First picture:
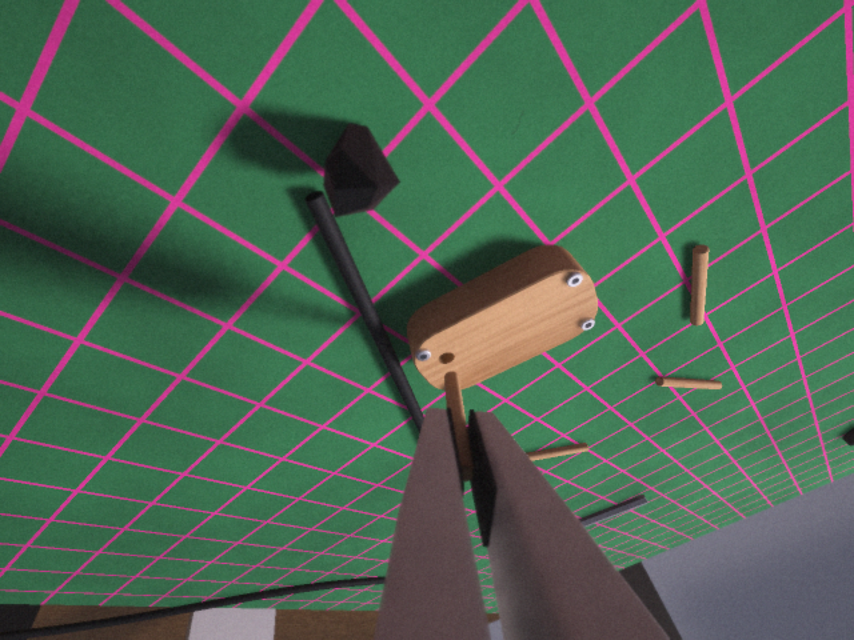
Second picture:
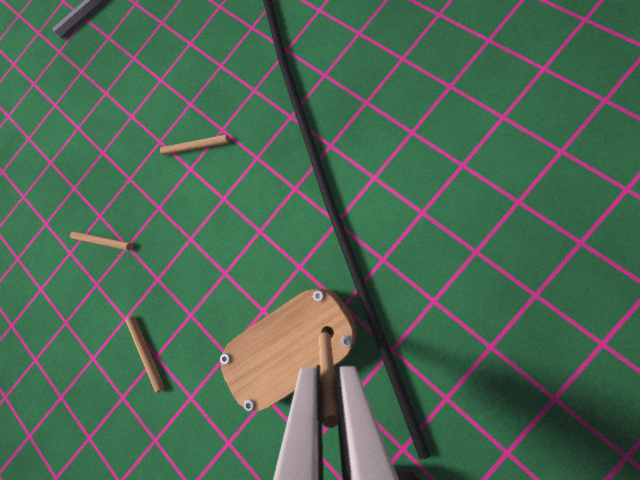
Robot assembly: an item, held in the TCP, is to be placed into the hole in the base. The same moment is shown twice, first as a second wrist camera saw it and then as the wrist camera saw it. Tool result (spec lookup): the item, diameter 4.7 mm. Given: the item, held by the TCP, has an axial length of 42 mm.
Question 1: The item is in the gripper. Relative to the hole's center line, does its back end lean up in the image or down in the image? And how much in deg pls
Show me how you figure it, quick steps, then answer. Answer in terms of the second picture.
Tip at (324, 337)
30 mm back along its center line: (328, 388)
If it were straight, that would be at (305, 354)
The difference has a component of 35.1 px down in the image
At about 3.49 px/mm, that's 35.1 / 3.49 = 10.1 mm
Its back end leans asin(10.1 / 30) = 20° that way, so its tip points up in the image
So: Down, 20 deg

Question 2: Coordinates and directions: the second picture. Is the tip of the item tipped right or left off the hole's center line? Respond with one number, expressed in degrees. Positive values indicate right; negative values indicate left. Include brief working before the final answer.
Tip at (324, 337)
30 mm back along its center line: (328, 388)
If it were straight, that would be at (305, 354)
The difference has a component of 20.9 px right
At about 3.24 px/mm, that's 20.9 / 3.24 = 6.5 mm
Its back end leans asin(6.5 / 30) = 13° that way, so its tip points left
So: -13
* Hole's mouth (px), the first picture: (446, 358)
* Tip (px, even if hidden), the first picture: (451, 377)
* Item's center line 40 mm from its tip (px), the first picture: (462, 467)
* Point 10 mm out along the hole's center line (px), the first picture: (453, 381)
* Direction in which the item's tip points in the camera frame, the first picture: [0.00, -0.37, 0.93]
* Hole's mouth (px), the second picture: (327, 332)
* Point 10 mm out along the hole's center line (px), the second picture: (322, 336)
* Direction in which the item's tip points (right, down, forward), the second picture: [-0.02, -0.20, 0.98]
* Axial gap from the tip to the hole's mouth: 8.4 mm
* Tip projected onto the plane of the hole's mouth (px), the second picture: (328, 333)
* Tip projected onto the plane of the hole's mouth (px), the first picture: (445, 357)

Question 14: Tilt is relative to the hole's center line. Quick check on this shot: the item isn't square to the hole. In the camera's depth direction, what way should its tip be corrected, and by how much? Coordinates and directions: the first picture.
Toward the camera, 23°
